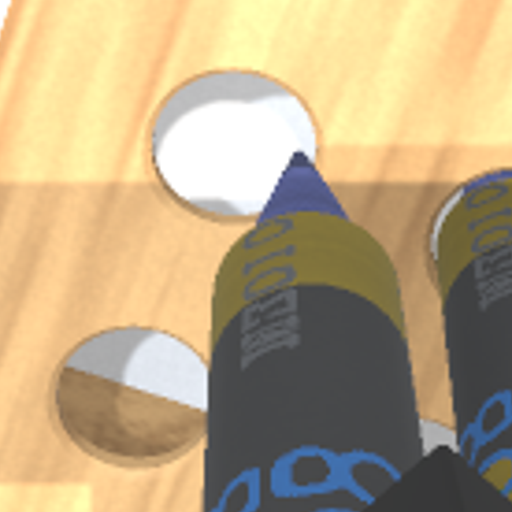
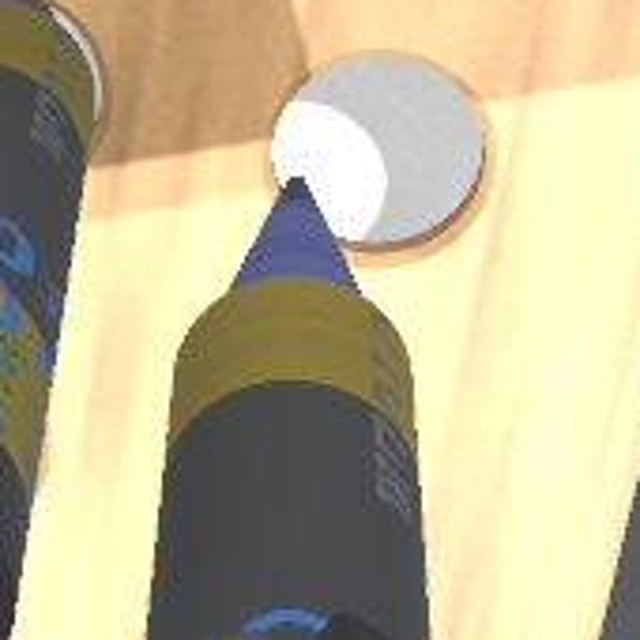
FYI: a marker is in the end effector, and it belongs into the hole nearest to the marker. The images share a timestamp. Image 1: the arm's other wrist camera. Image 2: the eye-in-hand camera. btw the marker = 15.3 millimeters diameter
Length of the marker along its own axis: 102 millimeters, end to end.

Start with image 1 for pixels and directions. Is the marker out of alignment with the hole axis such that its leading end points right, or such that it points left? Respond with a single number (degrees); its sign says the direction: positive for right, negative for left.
-1
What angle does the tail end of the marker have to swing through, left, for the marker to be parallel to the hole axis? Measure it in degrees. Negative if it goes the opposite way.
1
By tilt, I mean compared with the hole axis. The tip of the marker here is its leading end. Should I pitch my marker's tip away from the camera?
No.
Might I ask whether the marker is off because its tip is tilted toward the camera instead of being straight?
No
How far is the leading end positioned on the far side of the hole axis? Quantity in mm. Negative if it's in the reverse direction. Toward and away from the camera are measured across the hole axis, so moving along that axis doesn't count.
-1
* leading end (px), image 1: x=299, y=158
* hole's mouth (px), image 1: x=233, y=153
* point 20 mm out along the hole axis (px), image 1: x=224, y=245
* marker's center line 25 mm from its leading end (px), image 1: x=304, y=269
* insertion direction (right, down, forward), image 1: [-0.02, -0.31, 0.95]
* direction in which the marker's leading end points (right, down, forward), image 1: [-0.04, -0.28, 0.96]
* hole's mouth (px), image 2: x=379, y=160
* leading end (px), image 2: x=296, y=184
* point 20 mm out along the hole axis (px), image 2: x=392, y=269
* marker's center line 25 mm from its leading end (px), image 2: x=293, y=343
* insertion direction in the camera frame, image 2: [-0.02, -0.31, 0.95]
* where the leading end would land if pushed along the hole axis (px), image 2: x=296, y=176
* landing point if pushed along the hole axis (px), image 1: x=299, y=151
